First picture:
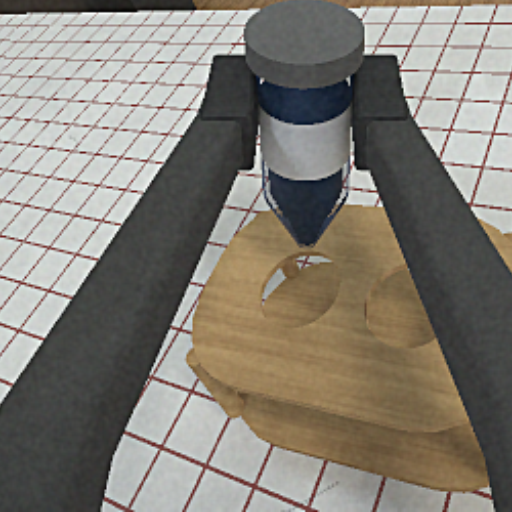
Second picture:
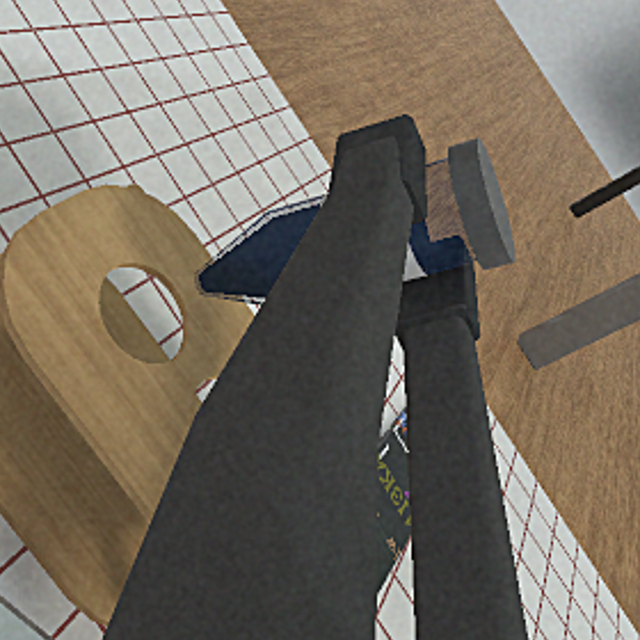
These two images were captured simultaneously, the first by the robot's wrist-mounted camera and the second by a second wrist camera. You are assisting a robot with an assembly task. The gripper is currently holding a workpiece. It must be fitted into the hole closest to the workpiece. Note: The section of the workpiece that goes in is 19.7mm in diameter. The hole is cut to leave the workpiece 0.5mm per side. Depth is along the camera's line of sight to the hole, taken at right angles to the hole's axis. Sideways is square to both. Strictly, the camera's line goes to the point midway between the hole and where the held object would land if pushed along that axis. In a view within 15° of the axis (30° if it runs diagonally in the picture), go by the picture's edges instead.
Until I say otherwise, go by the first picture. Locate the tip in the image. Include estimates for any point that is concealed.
[306, 240]
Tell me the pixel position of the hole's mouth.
[299, 287]
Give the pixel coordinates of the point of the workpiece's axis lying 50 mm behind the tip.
[304, 73]
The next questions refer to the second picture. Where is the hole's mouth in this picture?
[146, 312]
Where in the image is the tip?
[201, 282]
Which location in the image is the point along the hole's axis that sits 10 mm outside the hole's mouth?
[181, 288]
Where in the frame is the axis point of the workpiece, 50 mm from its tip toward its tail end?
[441, 214]
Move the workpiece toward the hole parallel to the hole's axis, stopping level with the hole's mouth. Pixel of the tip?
[173, 300]
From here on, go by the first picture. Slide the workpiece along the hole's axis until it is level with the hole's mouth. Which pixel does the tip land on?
[317, 260]
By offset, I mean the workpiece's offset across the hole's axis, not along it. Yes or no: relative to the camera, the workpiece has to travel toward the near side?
Yes
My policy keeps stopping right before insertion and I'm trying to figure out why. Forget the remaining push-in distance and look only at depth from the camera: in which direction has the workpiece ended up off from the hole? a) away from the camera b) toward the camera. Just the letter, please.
a
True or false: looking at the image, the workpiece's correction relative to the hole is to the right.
False
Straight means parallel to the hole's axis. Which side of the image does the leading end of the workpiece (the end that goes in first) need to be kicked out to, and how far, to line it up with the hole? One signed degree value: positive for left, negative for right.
-18°
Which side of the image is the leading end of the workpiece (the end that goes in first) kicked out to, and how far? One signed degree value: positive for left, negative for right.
18°
